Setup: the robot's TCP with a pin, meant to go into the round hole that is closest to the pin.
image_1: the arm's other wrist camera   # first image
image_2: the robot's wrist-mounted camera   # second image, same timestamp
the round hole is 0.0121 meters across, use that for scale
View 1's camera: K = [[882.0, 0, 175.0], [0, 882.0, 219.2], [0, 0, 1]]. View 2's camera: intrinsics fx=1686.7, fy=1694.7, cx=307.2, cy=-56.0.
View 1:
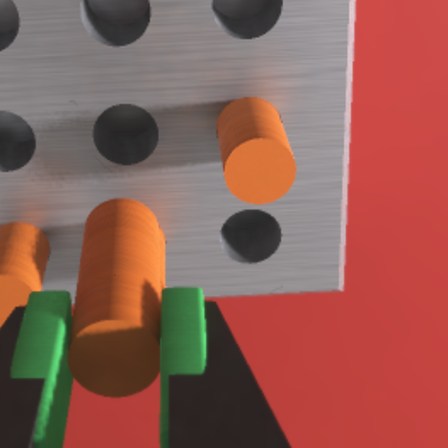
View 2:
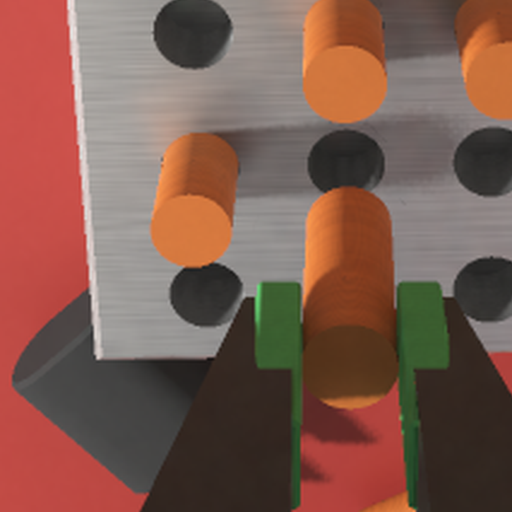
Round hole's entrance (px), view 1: (125, 134)
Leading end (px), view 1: (121, 231)
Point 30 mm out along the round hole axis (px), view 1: (119, 207)
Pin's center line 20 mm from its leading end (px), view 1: (118, 299)
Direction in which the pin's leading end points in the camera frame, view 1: [-0.03, -0.46, 0.89]
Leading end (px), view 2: (349, 225)
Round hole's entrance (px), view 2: (346, 164)
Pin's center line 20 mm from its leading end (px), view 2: (349, 304)
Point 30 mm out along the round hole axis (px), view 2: (348, 266)
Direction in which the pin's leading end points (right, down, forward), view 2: [0.02, -0.34, 0.94]
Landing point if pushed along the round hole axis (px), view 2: (346, 134)
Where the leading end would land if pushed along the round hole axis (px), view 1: (127, 161)

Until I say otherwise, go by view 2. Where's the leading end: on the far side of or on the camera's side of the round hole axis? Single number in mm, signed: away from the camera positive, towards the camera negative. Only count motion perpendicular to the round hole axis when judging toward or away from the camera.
-5

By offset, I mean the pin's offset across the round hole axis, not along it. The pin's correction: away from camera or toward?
Away from the camera.

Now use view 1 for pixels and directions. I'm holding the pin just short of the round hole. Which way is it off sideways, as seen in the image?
Right.

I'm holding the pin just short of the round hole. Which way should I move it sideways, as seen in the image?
Left.
